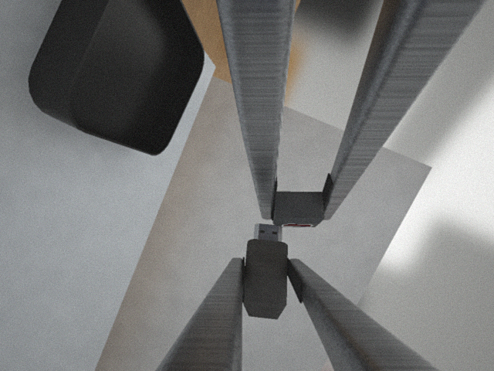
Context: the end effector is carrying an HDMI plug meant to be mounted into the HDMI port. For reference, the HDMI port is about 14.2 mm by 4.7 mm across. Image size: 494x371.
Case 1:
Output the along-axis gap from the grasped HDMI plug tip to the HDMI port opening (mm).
0.9 mm

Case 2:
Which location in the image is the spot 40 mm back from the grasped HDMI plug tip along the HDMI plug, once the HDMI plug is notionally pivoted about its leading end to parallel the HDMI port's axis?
x=270, y=313

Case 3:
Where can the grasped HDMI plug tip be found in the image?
x=268, y=225

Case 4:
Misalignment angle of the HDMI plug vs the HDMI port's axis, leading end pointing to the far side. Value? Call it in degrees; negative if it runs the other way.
9

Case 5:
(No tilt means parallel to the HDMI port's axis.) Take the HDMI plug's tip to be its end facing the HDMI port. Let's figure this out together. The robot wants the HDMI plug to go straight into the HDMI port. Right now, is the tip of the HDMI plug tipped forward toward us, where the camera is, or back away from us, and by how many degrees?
Back away from us, 9 degrees.

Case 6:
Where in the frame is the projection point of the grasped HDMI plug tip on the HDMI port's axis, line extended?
x=297, y=226

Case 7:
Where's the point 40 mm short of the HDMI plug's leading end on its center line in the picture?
x=263, y=313

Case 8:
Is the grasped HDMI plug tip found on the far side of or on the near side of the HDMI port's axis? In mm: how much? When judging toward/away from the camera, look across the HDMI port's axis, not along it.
Unclear from this view: somewhere between 7.0 mm to the near side and 4.0 mm to the far side. I'd look again from closer, or from another side.

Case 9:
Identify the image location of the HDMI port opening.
x=297, y=225

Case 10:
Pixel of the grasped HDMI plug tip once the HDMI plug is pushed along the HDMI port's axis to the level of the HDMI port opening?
x=268, y=224

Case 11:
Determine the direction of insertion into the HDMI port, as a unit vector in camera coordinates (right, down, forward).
[0.01, -0.93, 0.36]

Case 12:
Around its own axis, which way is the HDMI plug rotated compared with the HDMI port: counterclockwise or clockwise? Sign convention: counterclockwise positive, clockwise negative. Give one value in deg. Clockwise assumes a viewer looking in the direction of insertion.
-2

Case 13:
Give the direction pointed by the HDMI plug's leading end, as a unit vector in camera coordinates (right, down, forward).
[0.10, -0.87, 0.49]

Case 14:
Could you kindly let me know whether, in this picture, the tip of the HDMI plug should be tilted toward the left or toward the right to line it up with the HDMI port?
The tip should be tilted toward the left.

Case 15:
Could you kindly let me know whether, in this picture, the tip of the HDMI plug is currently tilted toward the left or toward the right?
The tip is tilted toward the right.
